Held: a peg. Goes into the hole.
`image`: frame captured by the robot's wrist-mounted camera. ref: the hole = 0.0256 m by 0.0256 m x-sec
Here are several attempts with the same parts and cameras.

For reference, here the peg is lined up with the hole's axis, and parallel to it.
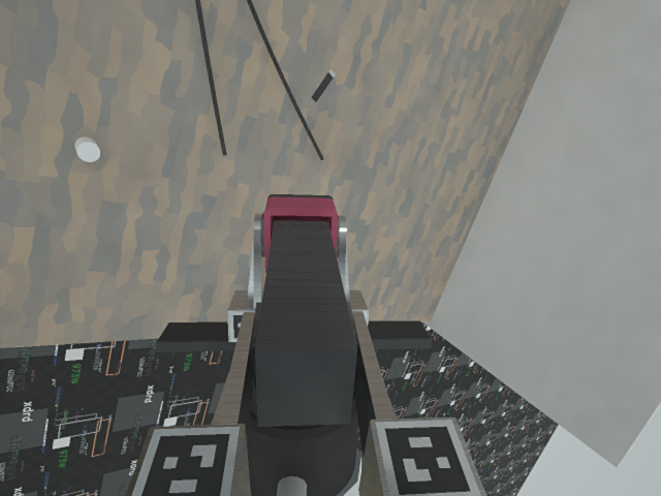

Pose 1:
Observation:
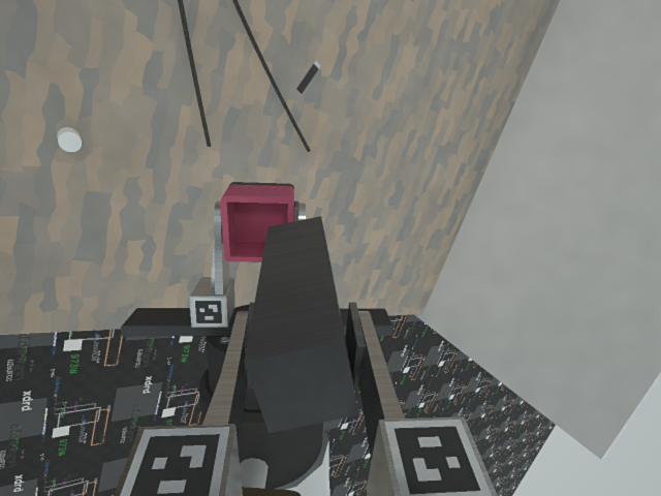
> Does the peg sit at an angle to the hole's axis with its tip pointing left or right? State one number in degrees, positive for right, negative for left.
-0.5

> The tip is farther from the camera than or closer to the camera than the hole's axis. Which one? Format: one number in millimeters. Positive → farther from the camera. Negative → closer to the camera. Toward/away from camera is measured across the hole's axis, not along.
0.9

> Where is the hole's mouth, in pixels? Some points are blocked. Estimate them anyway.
(258, 230)

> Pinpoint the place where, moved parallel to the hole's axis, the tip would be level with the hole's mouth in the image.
(300, 238)

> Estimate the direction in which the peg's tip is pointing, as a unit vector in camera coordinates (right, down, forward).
[-0.09, -0.41, 0.91]

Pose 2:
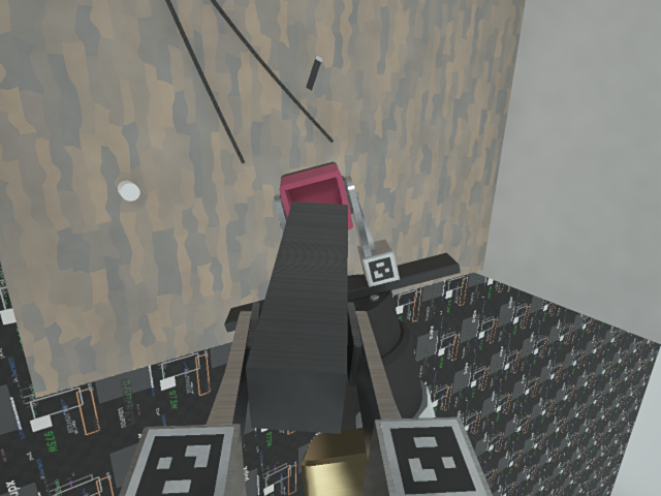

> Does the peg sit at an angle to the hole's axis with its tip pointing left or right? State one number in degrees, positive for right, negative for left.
8.1

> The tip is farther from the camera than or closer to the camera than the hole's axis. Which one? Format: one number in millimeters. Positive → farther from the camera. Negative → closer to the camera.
-2.2

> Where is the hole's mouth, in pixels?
(317, 208)

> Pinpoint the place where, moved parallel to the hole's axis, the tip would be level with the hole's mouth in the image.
(315, 204)

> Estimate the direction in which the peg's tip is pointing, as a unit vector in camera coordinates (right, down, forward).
[0.04, -0.54, 0.84]

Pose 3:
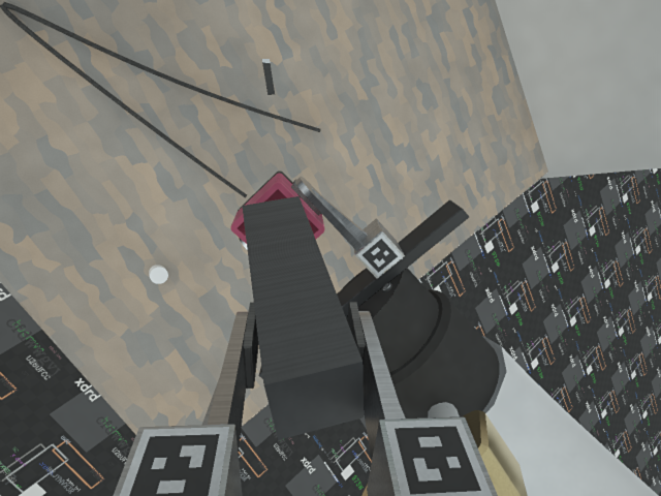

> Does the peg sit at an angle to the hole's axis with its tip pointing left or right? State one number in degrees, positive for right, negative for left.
-10.6

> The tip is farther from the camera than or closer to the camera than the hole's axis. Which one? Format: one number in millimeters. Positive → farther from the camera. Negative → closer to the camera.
-6.1

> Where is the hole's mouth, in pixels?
(278, 228)

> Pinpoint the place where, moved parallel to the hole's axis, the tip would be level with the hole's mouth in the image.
(276, 215)

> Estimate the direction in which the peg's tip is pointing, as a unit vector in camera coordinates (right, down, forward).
[-0.24, -0.56, 0.79]

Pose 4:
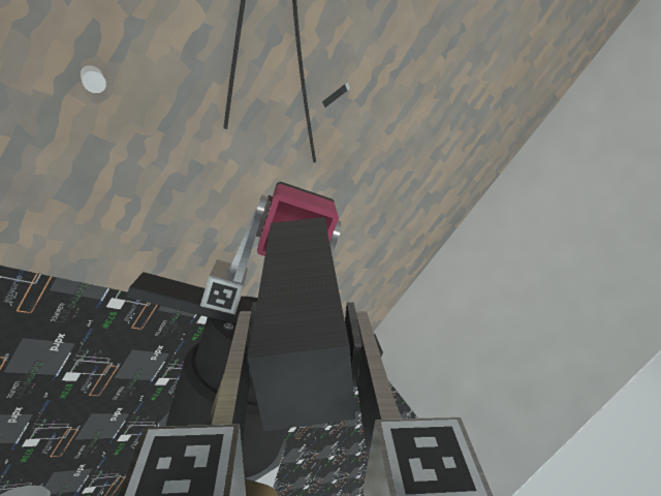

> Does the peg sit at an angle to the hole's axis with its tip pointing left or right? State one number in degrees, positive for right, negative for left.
0.0

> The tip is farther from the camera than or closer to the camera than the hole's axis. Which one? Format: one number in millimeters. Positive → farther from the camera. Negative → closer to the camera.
-1.5

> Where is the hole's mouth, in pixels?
(297, 234)

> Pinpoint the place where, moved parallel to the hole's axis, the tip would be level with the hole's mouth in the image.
(300, 231)

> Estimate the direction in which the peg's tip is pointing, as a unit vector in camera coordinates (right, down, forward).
[-0.08, -0.42, 0.90]

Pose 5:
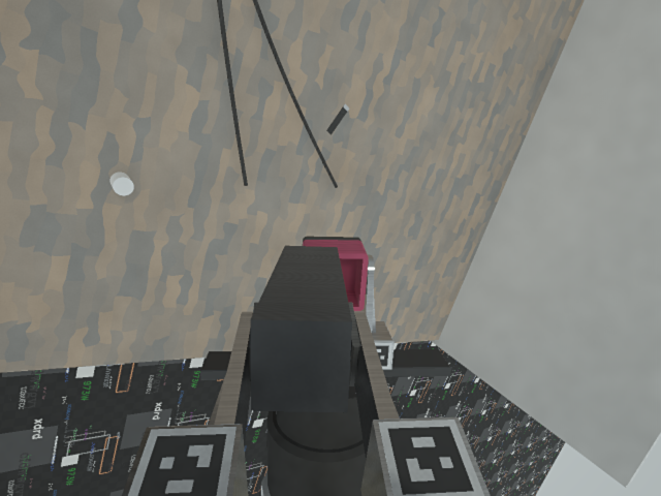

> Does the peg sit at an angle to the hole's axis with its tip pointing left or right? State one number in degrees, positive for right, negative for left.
1.8

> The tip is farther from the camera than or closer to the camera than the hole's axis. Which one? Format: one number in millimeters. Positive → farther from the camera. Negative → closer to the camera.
-13.4

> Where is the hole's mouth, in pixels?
(334, 283)

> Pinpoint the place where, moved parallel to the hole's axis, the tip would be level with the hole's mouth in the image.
(309, 260)

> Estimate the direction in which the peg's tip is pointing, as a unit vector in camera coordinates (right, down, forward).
[-0.03, -0.21, 0.98]

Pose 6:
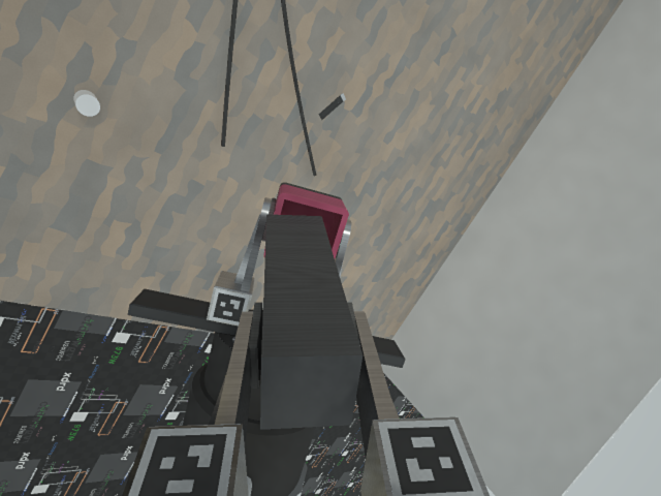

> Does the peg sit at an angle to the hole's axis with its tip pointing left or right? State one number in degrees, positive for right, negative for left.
-1.6

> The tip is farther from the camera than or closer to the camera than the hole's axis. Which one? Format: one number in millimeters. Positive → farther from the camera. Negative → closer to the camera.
0.6

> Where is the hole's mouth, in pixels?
(306, 235)

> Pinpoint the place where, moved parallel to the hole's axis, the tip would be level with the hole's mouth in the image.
(293, 237)

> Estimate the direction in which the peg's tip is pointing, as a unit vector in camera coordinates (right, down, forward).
[-0.13, -0.45, 0.88]

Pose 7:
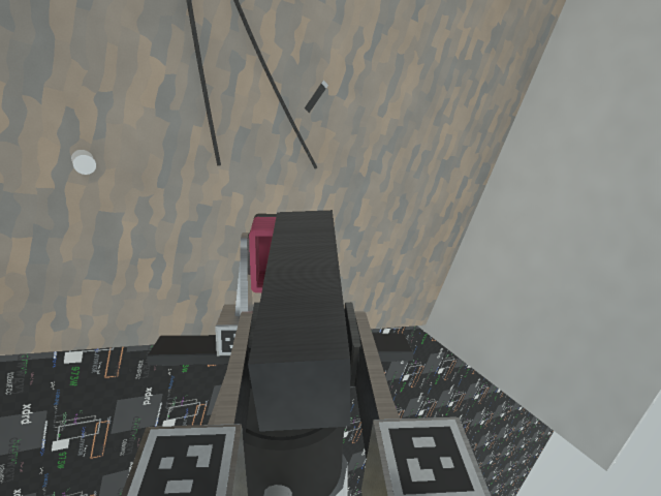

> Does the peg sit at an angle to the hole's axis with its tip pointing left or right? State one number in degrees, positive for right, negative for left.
2.0

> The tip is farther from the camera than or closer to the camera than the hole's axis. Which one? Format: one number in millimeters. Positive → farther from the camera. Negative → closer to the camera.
-15.5

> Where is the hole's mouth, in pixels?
(284, 263)

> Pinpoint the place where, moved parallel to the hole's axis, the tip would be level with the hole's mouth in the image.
(305, 230)

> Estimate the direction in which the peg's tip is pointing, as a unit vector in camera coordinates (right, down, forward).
[-0.05, -0.48, 0.87]
